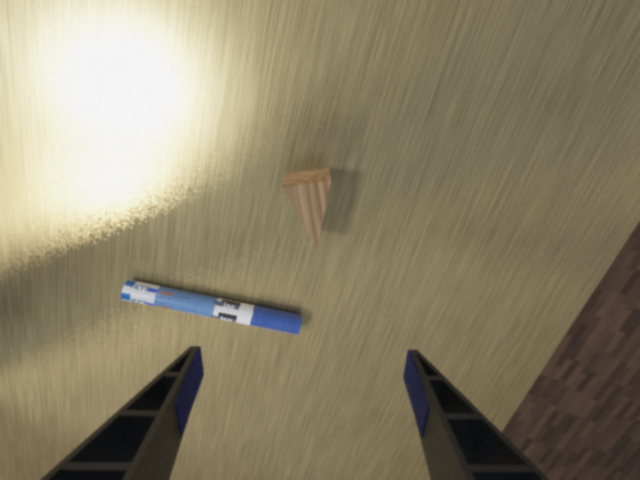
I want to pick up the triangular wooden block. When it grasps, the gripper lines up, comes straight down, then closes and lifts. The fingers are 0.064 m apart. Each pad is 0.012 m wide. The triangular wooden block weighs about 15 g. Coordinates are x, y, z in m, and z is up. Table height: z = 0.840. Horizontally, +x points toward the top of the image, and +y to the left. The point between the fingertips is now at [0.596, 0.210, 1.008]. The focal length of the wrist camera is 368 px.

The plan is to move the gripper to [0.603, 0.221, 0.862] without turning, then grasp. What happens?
It's held firmly, and lifts cleanly.

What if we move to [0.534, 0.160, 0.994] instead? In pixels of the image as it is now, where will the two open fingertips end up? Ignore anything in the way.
[350, 451] and [500, 452]

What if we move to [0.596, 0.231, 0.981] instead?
[166, 311] and [335, 314]

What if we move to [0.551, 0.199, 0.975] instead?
[260, 387] and [402, 389]

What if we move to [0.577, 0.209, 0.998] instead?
[218, 384] and [395, 386]

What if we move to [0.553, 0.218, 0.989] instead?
[207, 411] and [364, 413]

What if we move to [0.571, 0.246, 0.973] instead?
[147, 350] and [297, 352]
